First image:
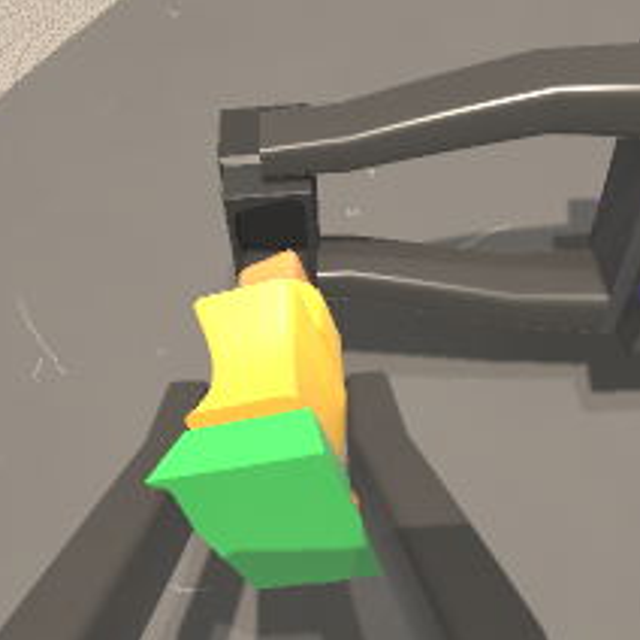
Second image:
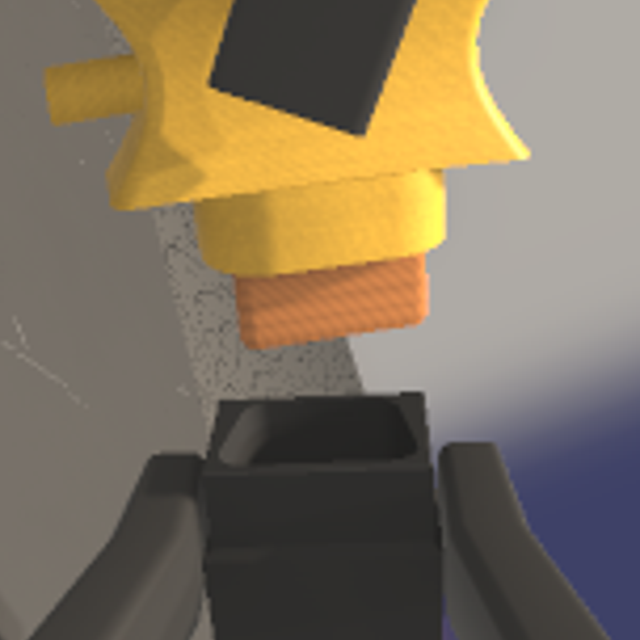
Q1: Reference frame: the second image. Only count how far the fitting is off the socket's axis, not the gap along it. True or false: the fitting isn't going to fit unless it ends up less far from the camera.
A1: False
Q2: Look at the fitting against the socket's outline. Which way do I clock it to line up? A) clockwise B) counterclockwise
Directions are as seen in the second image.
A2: A
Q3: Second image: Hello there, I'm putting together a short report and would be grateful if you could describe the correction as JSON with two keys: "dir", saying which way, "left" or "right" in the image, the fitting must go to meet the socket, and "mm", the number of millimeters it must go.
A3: {"dir": "left", "mm": 2.2}
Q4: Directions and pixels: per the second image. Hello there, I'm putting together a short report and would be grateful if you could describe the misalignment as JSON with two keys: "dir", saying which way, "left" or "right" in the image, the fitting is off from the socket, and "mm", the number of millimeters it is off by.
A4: {"dir": "right", "mm": 2.2}
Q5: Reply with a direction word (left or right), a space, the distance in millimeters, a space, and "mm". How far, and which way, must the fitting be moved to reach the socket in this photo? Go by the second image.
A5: left 2.2 mm
